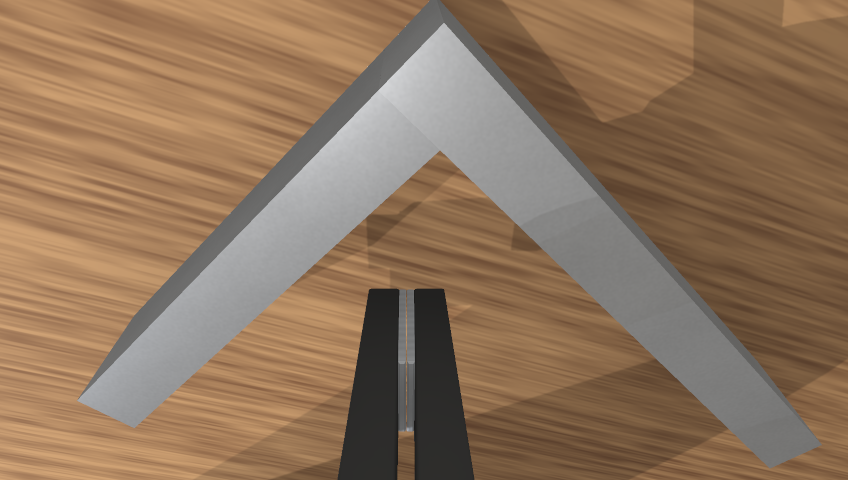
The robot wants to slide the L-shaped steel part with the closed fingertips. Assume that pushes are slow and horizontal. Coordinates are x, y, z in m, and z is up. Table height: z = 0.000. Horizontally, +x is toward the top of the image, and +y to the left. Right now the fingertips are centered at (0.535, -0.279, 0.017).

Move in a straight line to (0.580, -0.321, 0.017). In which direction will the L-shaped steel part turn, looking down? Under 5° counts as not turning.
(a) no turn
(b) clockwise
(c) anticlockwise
a
